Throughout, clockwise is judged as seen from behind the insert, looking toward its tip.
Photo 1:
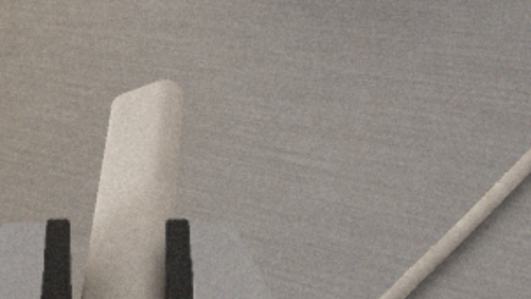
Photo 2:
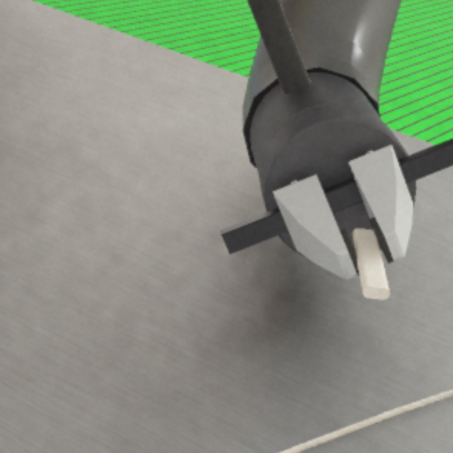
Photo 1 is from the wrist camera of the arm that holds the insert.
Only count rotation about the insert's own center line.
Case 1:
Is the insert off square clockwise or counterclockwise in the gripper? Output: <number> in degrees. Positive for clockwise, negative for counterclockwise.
-29
